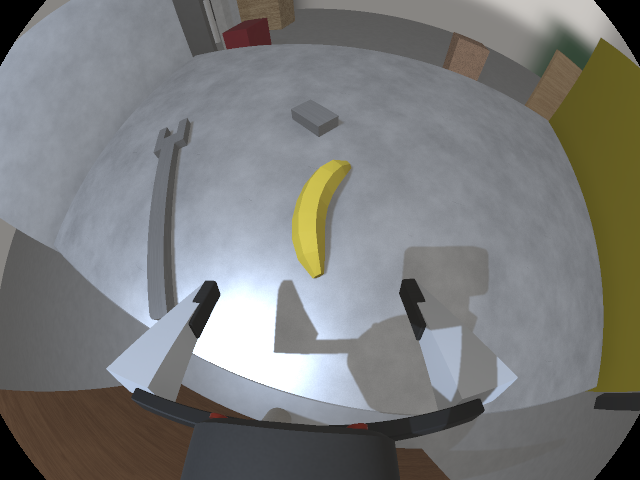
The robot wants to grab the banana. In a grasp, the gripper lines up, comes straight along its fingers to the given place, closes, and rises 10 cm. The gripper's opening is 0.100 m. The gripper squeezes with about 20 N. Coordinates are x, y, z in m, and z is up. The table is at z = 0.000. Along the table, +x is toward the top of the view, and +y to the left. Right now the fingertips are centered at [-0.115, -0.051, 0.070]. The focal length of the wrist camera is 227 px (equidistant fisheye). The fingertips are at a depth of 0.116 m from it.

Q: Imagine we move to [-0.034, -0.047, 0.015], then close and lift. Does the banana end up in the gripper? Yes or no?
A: Yes

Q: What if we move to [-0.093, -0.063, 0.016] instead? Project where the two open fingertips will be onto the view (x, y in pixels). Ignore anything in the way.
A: [264, 273] and [391, 271]

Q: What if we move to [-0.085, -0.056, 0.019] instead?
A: [257, 263] and [383, 261]

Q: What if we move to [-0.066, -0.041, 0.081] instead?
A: [209, 202] and [378, 196]

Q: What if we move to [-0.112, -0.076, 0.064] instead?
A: [263, 287] and [435, 281]
